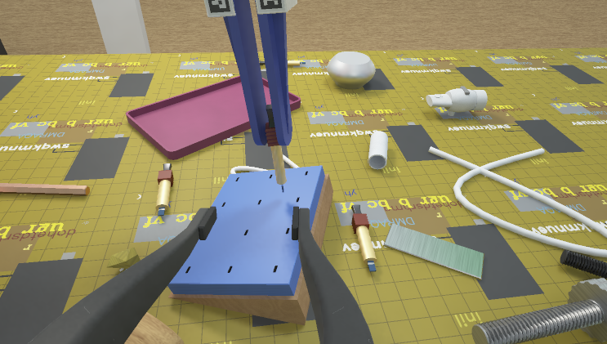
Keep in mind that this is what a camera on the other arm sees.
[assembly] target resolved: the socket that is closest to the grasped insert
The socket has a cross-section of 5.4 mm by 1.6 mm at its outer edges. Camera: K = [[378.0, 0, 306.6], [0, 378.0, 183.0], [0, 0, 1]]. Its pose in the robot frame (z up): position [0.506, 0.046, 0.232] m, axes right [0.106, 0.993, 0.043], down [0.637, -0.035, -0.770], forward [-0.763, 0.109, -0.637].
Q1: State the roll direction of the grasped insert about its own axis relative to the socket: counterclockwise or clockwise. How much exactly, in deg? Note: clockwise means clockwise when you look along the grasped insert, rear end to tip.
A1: Hard to tell from this view: somewhere between 5.0 degrees clockwise and 56.0 degrees counterclockwise. A closer look or another angle would help.

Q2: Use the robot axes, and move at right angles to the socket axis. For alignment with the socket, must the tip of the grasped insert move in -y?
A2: no

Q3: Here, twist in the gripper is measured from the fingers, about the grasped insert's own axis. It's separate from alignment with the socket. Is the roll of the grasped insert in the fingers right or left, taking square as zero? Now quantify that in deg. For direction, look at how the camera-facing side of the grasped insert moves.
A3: Can't tell exactly from this view: somewhere between 2.0 degrees left and 59.0 degrees right. A closer look or another angle would help.

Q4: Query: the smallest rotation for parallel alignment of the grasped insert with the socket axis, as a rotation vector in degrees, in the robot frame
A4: [9, 1, 1]

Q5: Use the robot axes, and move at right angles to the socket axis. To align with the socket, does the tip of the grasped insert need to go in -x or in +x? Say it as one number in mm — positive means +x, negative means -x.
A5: 4

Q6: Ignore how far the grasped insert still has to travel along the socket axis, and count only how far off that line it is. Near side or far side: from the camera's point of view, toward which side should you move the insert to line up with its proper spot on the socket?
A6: Near side

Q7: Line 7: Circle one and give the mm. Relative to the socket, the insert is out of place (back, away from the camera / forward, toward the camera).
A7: Back, away from the camera, 6 mm

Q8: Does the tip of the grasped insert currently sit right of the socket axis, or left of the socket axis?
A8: left

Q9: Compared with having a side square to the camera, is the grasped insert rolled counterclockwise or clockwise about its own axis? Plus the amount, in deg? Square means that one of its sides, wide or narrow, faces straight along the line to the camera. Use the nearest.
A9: Hard to tell from this view: somewhere between 31.0 degrees clockwise and 30.0 degrees counterclockwise. A closer look or another angle would help.

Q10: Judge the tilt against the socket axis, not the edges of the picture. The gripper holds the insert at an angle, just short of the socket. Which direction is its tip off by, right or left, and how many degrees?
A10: Left, 8.9 degrees

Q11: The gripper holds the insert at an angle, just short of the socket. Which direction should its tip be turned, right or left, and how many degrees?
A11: Right, 8.9 degrees

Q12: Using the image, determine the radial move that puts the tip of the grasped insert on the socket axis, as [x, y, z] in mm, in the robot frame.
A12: [4.5, 8.8, 3.0]
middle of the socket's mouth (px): (297, 199)
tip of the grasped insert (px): (283, 190)
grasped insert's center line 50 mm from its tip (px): (273, 132)
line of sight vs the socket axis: 53.1 degrees
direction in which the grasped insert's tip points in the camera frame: [0.10, 0.82, 0.56]
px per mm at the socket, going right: 1.3
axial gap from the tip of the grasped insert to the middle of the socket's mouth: 8 mm
